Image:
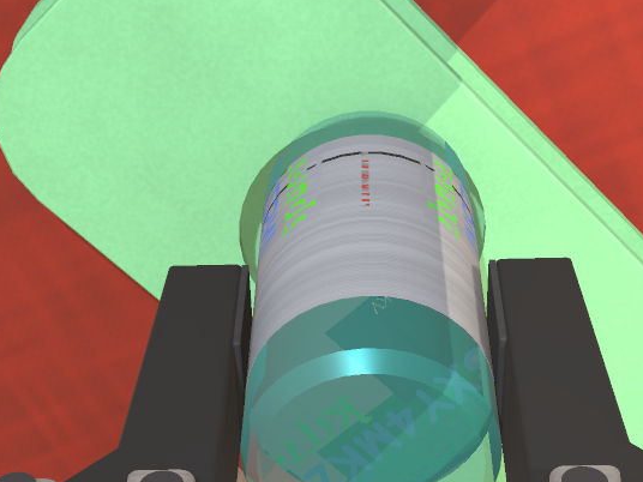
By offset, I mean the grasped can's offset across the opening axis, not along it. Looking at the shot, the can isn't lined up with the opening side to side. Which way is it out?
Right
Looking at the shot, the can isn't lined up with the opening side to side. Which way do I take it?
Left
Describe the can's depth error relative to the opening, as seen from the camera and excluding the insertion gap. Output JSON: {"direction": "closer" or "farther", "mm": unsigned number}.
{"direction": "closer", "mm": 6}
